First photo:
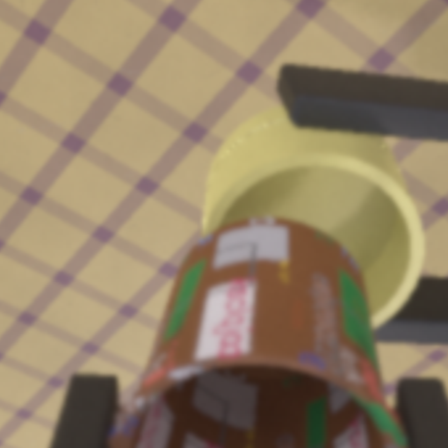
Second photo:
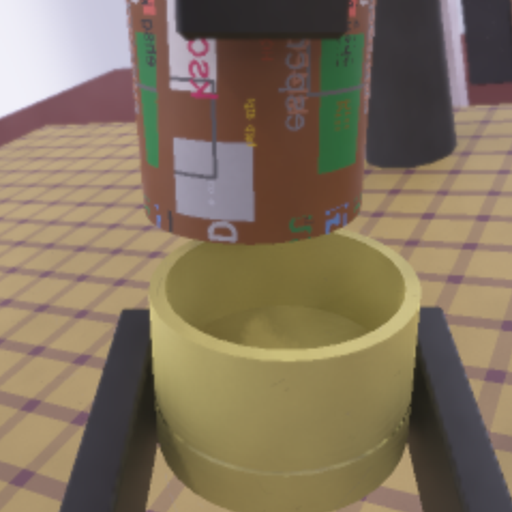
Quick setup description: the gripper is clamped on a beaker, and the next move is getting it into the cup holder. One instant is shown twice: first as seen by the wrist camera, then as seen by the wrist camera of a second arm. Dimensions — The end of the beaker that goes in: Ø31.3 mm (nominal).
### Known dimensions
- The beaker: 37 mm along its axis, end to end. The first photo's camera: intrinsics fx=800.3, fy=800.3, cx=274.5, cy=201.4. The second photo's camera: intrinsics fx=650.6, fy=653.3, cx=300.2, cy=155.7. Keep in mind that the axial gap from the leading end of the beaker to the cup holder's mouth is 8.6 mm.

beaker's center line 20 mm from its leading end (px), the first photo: (264, 384)
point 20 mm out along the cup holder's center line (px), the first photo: (322, 326)
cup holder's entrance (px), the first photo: (312, 255)
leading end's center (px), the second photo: (254, 202)
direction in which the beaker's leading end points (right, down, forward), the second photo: [-0.01, 0.96, 0.26]
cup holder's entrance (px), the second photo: (285, 277)
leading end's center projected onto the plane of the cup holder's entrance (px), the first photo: (268, 274)
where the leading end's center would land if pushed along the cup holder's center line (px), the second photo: (254, 255)
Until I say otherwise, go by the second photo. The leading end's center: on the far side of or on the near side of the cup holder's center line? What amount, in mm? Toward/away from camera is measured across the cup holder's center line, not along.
6.7 mm to the far side
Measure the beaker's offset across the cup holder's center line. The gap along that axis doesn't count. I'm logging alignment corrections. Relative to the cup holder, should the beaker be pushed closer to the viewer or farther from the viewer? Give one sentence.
It should be pushed closer to the viewer.
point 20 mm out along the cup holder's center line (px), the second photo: (288, 142)
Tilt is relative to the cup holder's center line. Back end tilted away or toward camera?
away
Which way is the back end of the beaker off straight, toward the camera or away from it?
Away from the camera, by 4°.
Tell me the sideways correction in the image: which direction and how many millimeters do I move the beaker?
Right, 4.7 mm
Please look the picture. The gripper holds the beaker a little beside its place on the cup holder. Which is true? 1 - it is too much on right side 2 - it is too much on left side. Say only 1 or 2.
2
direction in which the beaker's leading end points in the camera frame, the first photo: [0.03, -0.45, 0.89]
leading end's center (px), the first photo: (269, 302)
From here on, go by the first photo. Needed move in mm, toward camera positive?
2.8 mm
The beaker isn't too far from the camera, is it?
Yes, it is.
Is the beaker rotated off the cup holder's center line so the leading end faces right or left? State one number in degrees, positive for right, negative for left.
4
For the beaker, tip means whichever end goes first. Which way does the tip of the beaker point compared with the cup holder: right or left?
Right
